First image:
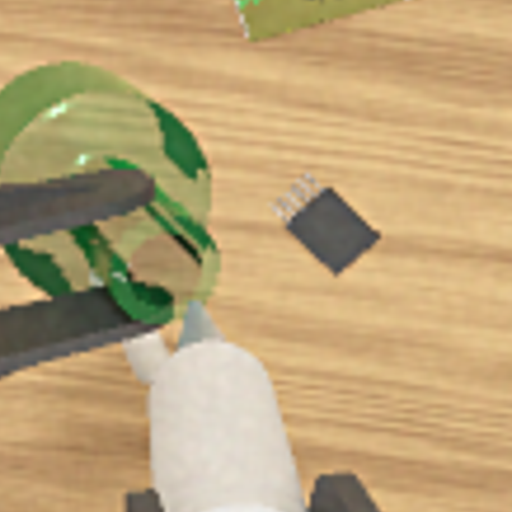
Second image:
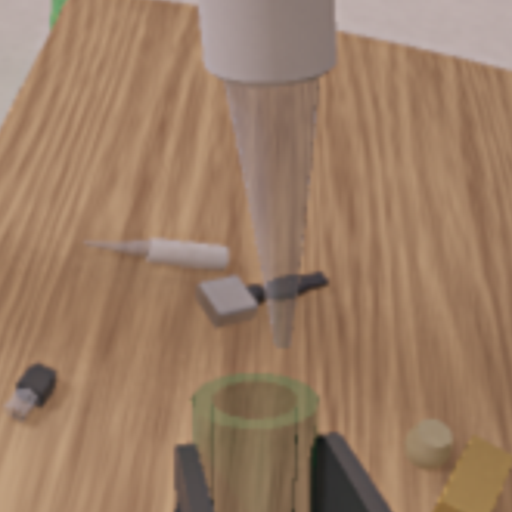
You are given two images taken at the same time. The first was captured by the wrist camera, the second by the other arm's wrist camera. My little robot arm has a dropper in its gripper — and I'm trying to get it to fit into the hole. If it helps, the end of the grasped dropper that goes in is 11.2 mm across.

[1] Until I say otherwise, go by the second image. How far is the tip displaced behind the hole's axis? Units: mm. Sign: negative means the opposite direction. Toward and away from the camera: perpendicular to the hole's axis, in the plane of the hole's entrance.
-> 2.8
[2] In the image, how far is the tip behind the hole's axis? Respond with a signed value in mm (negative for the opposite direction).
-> 2.8
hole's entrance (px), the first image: (165, 270)
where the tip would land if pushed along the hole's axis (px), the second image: (281, 390)
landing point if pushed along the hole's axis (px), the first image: (182, 292)
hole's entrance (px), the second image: (255, 399)
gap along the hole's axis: 6.9 mm
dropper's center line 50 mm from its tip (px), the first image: (216, 433)
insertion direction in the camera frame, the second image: [0.08, 0.91, 0.40]
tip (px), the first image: (194, 307)
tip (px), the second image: (282, 344)
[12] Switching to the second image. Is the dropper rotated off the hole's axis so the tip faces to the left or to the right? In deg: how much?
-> right, 2 degrees
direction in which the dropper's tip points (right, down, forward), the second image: [0.15, 0.80, 0.58]
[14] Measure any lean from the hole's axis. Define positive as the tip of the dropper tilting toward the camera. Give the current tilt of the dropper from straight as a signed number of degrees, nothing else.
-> -13
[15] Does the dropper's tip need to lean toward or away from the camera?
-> It needs to lean toward the camera.
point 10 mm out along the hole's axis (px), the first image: (182, 290)
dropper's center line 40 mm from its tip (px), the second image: (270, 56)
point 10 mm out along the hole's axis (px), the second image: (255, 330)
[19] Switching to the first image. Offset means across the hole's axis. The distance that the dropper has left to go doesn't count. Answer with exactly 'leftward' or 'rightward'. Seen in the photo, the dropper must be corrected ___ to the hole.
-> leftward
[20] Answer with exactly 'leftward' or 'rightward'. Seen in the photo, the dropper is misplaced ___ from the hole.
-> rightward
